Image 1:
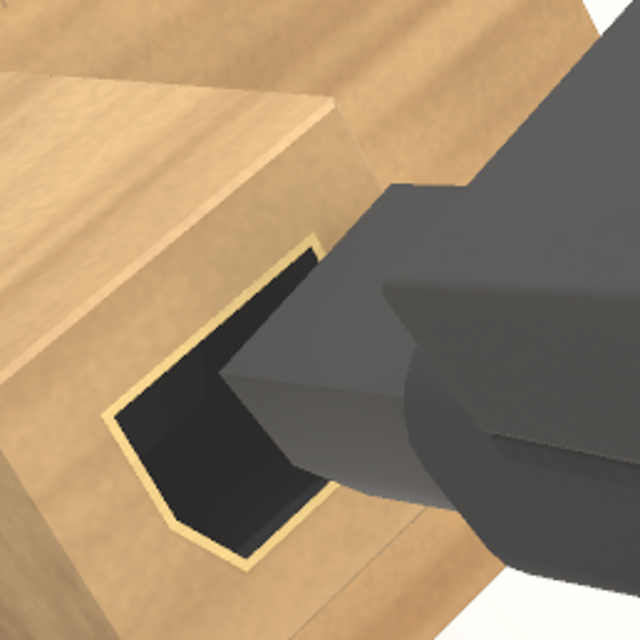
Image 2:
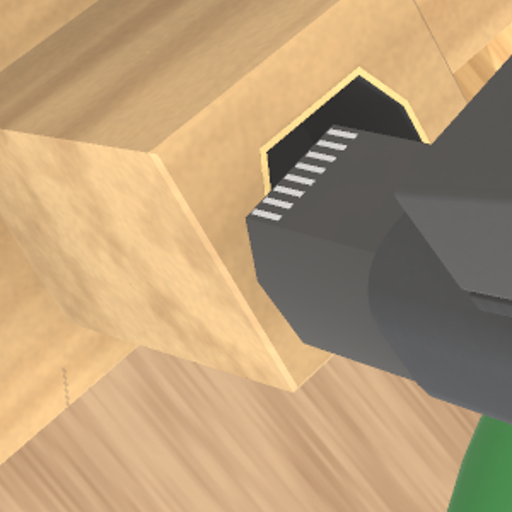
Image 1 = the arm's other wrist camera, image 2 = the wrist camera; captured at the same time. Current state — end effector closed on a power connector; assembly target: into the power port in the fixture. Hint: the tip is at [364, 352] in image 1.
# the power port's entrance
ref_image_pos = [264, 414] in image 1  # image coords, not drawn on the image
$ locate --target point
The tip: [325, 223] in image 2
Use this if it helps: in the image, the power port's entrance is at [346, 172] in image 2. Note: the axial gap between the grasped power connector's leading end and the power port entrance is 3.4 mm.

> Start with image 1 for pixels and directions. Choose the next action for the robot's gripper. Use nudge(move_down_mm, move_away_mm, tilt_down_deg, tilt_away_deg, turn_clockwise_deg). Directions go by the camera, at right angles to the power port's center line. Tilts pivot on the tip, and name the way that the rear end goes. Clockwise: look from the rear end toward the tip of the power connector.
nudge(4.5, -3.3, 2, 3, 7)
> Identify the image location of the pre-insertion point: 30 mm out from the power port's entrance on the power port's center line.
[616, 495]
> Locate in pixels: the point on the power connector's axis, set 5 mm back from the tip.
[415, 358]
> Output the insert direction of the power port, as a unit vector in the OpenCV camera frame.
[-0.66, -0.02, 0.75]
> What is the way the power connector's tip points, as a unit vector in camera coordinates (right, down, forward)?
[-0.63, 0.03, 0.78]
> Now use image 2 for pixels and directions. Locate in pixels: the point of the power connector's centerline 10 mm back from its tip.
[404, 244]
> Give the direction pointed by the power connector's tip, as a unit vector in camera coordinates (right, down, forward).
[-0.69, -0.07, 0.72]
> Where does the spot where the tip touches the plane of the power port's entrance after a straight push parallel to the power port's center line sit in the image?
[301, 218]
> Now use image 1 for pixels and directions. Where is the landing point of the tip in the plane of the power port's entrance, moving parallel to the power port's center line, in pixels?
[329, 345]
